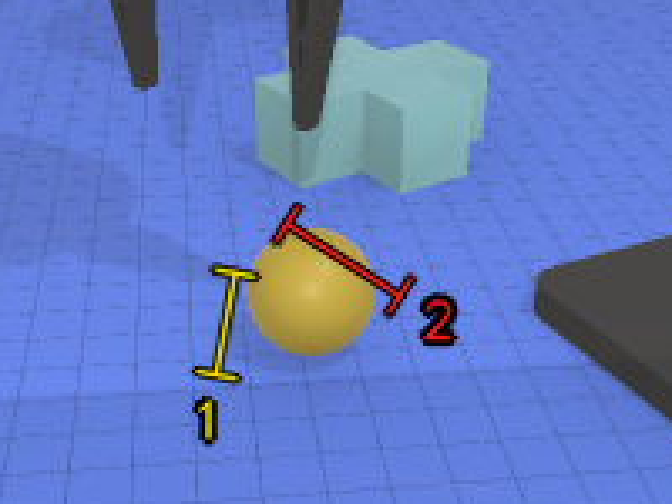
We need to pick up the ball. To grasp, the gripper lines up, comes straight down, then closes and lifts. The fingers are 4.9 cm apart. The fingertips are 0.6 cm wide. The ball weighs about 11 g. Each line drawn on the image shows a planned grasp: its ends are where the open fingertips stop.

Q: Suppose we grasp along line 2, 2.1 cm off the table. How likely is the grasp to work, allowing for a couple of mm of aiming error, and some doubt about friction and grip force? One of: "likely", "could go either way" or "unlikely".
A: unlikely
